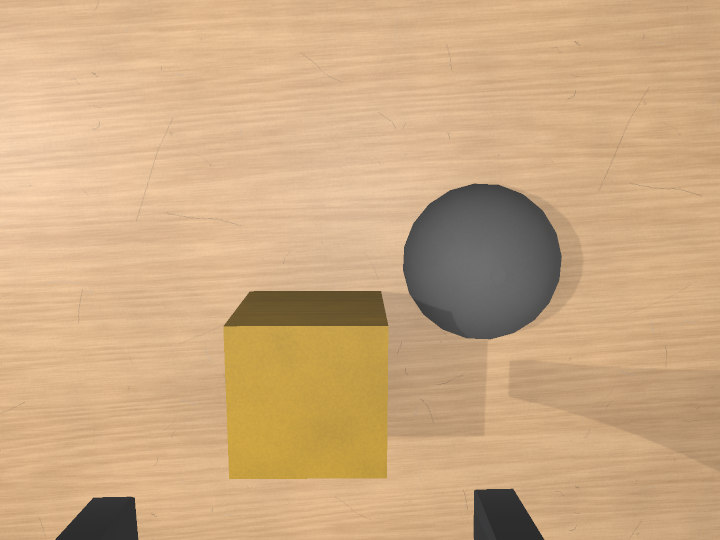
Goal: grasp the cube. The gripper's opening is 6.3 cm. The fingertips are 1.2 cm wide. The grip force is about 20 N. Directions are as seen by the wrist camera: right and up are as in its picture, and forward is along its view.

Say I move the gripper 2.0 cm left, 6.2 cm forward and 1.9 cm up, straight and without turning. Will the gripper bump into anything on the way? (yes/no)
no

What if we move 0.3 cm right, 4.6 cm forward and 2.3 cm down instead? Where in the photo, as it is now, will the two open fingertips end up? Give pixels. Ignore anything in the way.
[210, 536] and [452, 531]

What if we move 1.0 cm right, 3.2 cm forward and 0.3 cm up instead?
[228, 453] and [492, 447]

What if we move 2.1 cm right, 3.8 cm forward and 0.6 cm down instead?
[277, 483] and [531, 478]

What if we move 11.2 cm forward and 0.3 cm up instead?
[245, 389] and [418, 386]
